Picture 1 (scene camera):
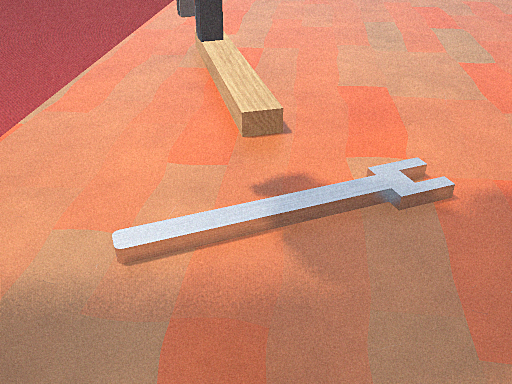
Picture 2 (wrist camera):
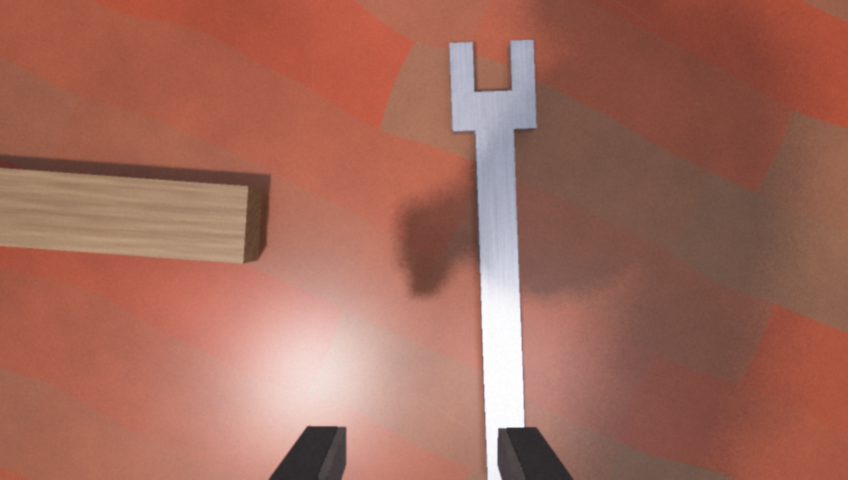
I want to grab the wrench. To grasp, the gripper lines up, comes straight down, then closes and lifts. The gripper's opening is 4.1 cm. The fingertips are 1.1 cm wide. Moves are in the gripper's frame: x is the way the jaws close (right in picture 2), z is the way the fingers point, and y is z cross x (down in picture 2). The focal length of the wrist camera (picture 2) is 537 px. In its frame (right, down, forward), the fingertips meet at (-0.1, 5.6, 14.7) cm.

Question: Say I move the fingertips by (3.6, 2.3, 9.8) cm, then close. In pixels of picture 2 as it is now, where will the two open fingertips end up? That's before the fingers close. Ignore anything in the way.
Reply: (455, 408) and (544, 409)

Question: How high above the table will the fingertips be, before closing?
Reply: 0.8 cm

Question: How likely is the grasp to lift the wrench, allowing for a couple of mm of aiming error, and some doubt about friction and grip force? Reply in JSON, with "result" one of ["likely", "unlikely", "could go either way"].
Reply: {"result": "could go either way"}

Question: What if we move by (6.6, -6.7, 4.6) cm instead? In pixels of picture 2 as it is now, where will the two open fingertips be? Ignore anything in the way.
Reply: (550, 206) and (665, 207)

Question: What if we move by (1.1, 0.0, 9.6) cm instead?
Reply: (401, 359) and (492, 360)
